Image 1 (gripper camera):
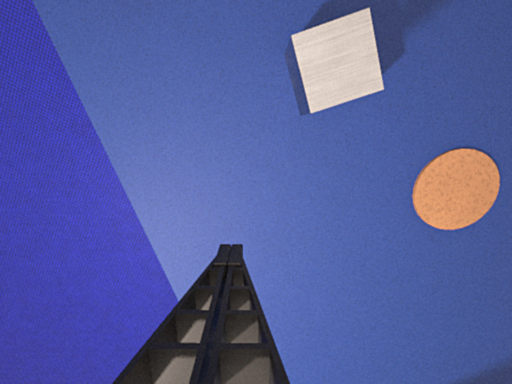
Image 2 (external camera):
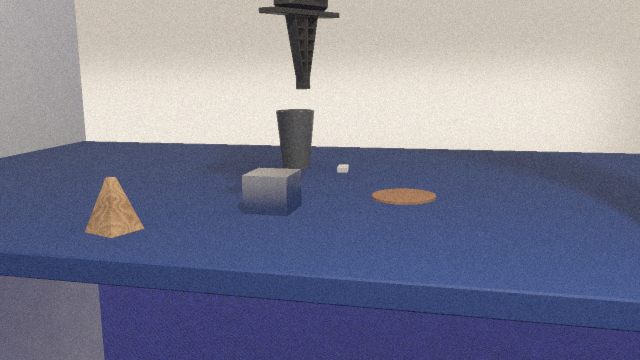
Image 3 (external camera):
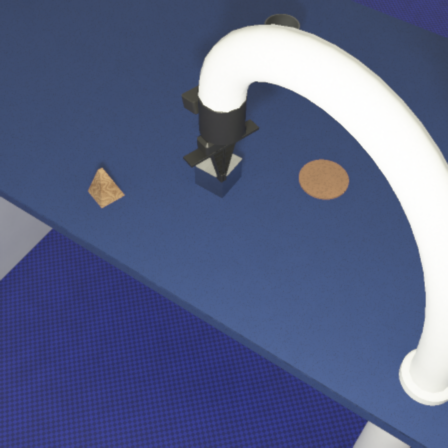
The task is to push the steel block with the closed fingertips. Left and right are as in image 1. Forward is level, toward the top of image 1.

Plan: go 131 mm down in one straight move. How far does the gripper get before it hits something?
All the way
